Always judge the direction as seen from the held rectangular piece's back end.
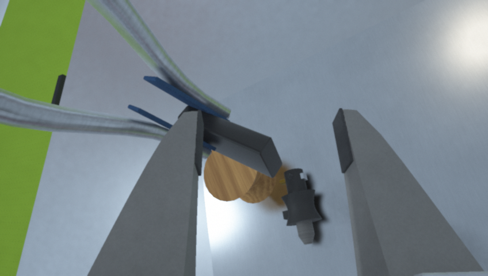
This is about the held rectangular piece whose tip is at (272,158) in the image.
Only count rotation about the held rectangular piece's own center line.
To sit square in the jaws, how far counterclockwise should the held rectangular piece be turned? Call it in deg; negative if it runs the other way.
-17
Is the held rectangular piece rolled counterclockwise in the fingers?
yes
